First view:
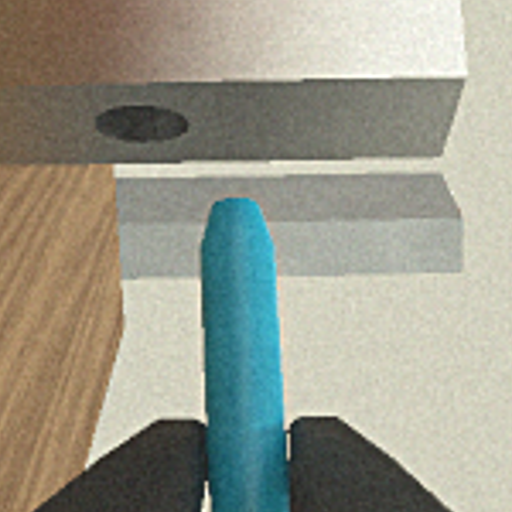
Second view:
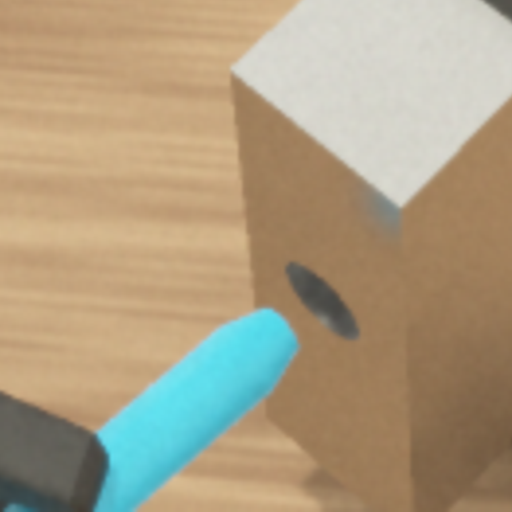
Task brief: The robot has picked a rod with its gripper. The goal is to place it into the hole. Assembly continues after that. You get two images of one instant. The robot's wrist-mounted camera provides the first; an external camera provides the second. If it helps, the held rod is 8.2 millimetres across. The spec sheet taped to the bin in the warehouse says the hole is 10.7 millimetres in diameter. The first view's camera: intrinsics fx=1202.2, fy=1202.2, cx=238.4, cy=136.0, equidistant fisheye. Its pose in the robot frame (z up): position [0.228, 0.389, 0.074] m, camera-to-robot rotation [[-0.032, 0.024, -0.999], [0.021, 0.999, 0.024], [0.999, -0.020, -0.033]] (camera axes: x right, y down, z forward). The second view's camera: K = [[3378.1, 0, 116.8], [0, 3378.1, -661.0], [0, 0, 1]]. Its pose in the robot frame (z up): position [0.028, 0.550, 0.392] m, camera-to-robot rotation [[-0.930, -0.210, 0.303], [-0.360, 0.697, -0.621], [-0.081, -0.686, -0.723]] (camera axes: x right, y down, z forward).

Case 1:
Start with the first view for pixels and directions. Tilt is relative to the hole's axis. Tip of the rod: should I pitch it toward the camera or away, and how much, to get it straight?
Toward, 3.7°
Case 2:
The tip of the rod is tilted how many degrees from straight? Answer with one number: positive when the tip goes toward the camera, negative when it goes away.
-3.7°
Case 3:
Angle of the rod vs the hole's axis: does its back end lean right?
Yes
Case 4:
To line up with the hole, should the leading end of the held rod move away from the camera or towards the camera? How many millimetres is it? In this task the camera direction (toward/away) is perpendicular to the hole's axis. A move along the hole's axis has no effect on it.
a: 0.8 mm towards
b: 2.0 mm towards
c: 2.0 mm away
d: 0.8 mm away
b
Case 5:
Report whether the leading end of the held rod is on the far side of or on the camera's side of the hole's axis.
Far side
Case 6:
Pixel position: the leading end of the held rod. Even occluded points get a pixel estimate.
(234, 207)
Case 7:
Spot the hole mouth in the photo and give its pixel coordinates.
(141, 124)
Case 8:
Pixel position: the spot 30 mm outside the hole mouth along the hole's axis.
(135, 393)
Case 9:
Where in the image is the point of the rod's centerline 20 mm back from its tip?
(243, 384)
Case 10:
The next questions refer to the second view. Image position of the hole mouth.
(322, 301)
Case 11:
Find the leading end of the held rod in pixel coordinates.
(280, 329)
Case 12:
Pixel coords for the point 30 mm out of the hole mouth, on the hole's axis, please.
(125, 500)
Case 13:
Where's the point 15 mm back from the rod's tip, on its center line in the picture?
(172, 422)
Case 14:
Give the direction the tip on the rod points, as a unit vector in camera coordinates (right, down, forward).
[0.75, -0.49, 0.44]
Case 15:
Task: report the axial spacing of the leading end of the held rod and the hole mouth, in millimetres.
8.9
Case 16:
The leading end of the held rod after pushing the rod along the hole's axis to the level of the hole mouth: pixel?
(338, 271)
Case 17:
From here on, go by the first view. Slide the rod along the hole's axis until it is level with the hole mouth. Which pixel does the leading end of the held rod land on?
(234, 132)
